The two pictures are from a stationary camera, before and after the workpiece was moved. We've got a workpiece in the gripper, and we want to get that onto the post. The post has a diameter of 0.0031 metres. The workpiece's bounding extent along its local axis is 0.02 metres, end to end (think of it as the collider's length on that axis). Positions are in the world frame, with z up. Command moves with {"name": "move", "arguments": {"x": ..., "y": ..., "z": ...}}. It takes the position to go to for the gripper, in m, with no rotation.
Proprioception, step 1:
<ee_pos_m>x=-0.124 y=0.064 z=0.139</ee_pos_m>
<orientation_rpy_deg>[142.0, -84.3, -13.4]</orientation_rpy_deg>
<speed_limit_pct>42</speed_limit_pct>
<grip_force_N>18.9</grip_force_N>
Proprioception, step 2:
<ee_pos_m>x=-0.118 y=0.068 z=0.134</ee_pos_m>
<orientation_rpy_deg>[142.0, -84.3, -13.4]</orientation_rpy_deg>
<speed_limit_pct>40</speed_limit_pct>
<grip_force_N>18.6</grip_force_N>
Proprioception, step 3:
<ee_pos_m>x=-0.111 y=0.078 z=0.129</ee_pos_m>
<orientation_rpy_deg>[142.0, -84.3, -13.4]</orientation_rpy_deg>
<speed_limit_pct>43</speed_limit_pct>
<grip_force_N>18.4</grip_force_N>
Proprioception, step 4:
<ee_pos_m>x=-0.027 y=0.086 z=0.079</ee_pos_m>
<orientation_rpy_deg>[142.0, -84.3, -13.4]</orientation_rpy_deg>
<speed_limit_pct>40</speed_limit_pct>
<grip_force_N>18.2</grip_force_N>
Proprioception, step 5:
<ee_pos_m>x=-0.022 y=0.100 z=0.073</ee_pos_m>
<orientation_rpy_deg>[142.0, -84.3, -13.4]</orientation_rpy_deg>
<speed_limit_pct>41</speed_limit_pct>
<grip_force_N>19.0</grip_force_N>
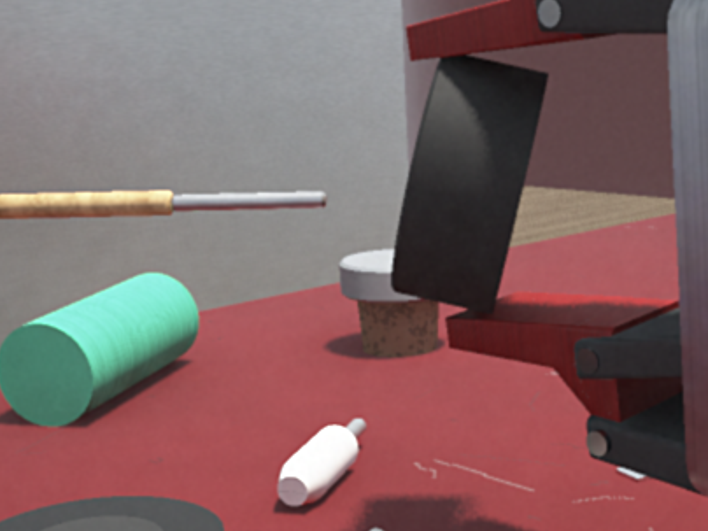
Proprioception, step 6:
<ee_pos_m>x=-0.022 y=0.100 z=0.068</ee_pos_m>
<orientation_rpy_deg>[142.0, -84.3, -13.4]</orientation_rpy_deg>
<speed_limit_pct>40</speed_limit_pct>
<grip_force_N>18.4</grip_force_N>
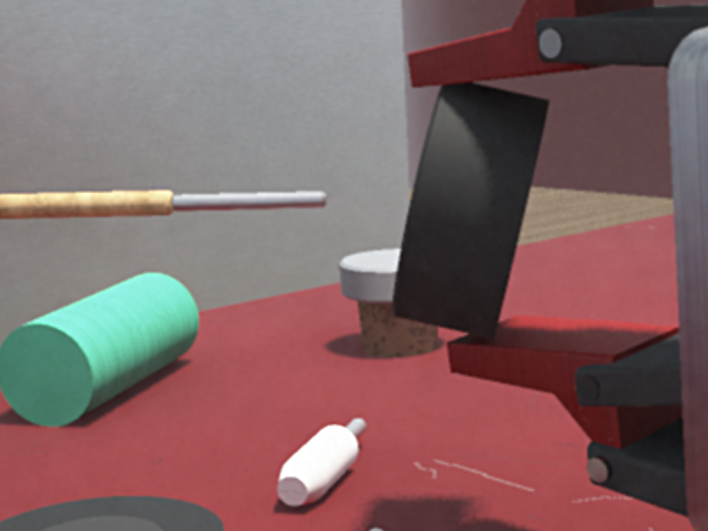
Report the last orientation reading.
[142.0, -84.3, -13.4]
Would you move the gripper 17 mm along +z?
{"name": "move", "arguments": {"x": -0.022, "y": 0.100, "z": 0.085}}
